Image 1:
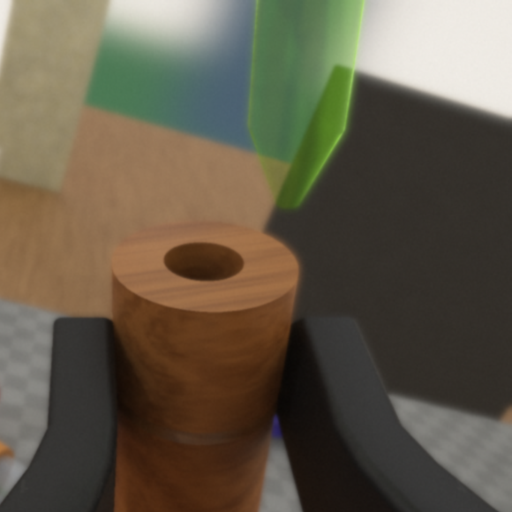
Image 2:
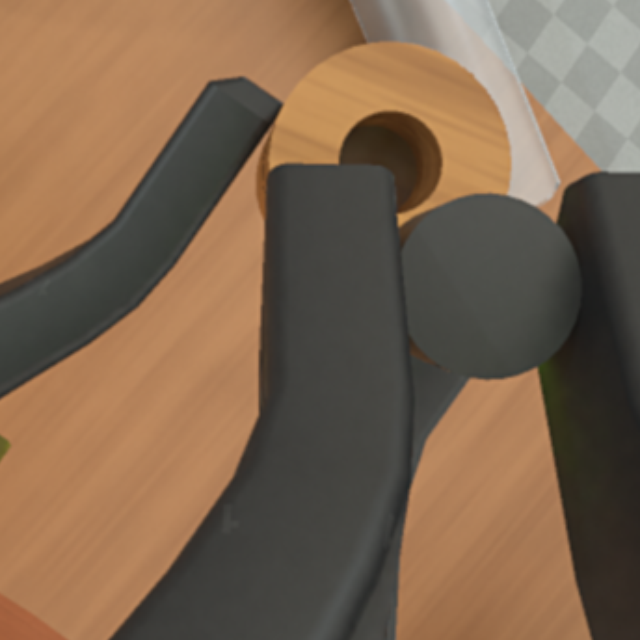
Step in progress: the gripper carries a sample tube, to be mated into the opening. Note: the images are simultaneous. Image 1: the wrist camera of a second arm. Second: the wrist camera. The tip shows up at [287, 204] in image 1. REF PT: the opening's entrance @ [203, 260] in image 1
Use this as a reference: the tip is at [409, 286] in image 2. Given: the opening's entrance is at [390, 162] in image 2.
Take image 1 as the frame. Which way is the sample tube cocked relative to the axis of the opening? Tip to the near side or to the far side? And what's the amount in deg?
Near side, 0.6°
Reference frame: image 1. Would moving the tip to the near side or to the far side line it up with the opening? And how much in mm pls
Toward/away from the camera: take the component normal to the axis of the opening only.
Far side, 7 mm
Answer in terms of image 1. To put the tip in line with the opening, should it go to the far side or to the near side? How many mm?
Far side, 7 mm
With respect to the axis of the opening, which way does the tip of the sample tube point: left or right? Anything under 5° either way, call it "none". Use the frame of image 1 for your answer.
none
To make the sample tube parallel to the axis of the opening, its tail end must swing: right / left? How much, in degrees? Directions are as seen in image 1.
Right, 1.9°
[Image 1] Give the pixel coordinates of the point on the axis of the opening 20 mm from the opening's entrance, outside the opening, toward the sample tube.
[216, 85]
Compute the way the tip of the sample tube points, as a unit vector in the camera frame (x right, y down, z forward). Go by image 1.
[0.06, 0.84, 0.54]
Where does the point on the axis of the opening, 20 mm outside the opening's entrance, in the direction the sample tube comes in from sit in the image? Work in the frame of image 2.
[423, 147]
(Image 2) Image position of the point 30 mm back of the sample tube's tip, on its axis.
[469, 286]
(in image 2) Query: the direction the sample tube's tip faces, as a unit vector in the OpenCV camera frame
[-0.01, 0.09, 1.00]
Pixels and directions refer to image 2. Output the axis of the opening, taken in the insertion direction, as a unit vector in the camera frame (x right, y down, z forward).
[-0.02, 0.05, 1.00]
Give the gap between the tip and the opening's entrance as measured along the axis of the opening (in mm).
11 mm
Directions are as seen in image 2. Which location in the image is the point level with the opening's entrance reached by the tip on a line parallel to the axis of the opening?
[392, 282]
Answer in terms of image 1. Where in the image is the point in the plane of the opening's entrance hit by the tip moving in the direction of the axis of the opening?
[273, 299]
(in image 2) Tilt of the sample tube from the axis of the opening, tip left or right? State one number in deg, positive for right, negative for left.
0.9
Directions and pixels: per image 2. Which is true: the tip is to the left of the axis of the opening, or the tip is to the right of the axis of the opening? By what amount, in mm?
0 mm
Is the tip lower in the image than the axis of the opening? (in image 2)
Yes
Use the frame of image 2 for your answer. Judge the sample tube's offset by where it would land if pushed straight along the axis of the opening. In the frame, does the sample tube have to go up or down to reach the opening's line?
It has to go up in the frame.
